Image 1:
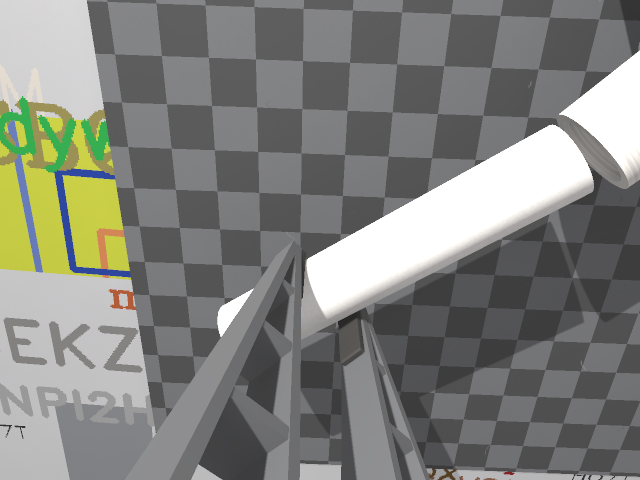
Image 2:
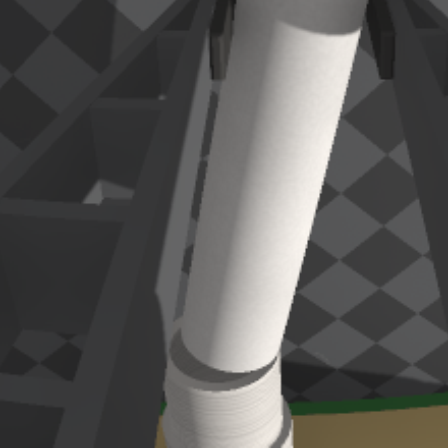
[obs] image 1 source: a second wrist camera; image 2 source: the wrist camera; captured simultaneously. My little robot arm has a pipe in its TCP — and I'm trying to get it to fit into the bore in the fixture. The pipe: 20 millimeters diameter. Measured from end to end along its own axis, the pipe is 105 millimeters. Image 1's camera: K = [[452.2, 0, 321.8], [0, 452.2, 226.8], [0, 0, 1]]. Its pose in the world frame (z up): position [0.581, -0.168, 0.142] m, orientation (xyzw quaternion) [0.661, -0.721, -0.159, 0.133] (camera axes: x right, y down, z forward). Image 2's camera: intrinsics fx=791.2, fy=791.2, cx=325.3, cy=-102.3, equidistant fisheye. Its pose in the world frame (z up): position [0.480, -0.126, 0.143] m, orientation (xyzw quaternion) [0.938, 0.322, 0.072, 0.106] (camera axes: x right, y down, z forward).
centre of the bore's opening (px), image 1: [590, 151]
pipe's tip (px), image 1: [569, 159]
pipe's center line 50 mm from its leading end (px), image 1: [396, 250]
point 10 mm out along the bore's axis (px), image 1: [556, 176]
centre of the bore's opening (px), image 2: [218, 347]
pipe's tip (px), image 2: [230, 335]
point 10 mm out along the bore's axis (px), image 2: [214, 314]
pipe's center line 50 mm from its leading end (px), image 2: [273, 134]
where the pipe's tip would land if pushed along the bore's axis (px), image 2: [232, 353]
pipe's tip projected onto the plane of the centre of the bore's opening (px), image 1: [588, 144]

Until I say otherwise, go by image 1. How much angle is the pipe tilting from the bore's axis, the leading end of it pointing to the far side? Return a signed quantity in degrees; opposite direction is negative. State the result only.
6

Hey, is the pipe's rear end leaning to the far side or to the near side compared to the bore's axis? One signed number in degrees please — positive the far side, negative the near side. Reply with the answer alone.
-6

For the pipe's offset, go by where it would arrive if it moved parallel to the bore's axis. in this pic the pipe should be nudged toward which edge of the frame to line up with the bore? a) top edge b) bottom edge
b

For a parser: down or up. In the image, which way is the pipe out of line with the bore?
up

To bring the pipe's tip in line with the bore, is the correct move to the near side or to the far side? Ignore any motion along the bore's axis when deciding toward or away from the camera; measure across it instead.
far side

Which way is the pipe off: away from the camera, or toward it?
toward

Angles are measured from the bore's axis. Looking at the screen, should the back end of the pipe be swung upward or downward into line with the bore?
downward

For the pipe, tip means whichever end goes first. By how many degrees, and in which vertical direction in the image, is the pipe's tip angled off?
10° down
